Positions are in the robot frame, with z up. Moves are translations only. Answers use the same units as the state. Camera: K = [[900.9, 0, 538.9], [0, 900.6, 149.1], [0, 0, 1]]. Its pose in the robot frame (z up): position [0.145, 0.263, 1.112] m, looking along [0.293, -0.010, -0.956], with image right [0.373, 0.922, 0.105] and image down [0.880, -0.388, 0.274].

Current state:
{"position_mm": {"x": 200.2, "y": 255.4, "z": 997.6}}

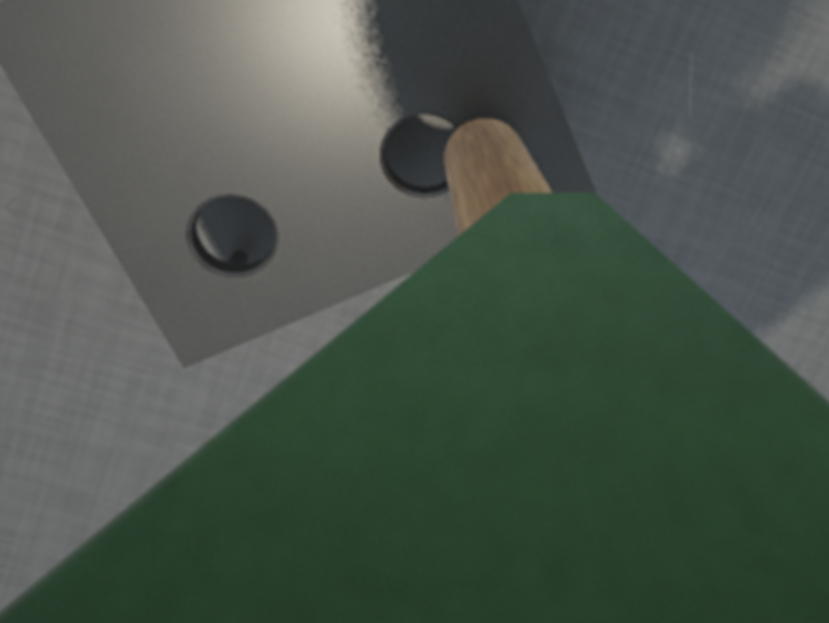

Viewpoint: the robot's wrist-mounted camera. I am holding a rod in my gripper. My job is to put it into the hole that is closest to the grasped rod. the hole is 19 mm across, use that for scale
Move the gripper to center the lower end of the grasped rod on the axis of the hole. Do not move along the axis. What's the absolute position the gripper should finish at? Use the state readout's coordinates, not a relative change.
{"x": 195.4, "y": 242.6, "z": 997.6}

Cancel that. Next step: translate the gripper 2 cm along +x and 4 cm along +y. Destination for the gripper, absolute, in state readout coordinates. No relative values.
{"x": 220.2, "y": 295.4, "z": 997.6}
